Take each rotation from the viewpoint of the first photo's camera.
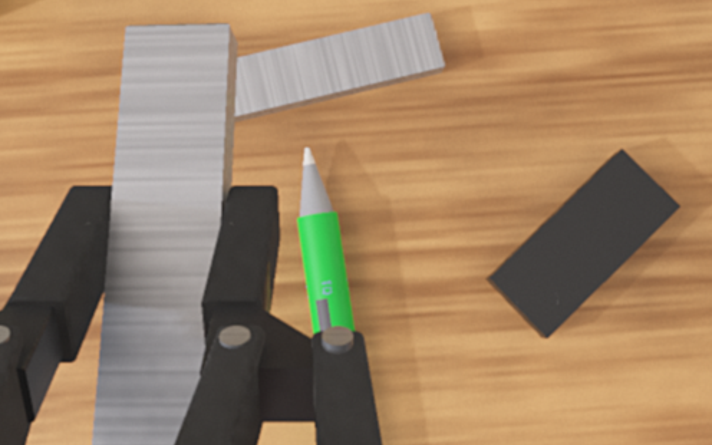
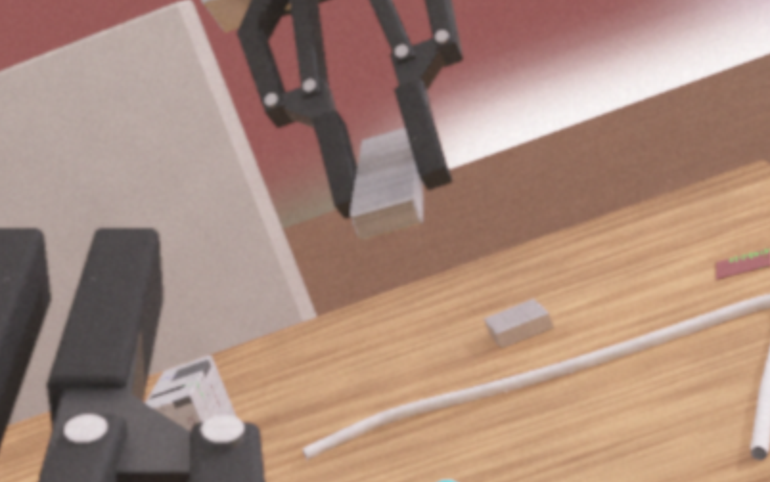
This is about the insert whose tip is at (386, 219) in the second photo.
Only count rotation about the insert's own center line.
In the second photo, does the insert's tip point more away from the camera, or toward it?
Toward

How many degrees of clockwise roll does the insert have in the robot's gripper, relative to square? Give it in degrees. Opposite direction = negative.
-3

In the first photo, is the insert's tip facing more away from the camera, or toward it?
Away
